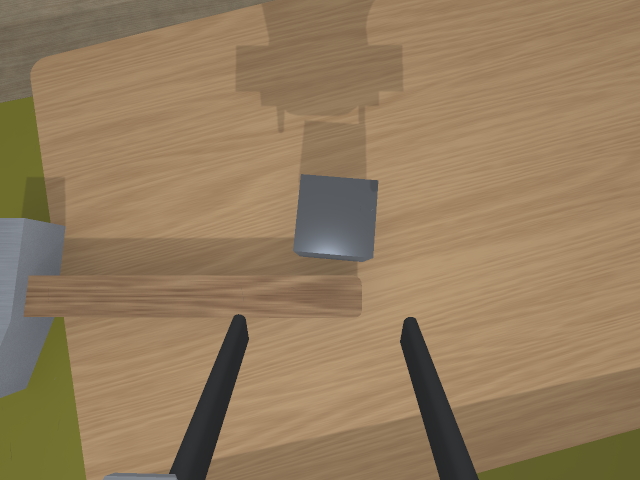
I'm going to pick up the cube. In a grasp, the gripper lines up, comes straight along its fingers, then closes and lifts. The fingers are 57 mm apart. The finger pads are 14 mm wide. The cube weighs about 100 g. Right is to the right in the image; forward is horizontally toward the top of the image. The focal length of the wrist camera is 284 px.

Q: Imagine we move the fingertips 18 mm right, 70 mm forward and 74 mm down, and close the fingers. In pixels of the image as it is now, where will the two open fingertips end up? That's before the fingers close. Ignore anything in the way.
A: [308, 197] and [395, 198]

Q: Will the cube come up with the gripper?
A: No

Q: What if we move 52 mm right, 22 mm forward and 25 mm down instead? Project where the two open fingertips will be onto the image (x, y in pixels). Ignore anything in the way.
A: [374, 268] and [497, 269]

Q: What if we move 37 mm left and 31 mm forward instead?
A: [156, 245] and [302, 247]
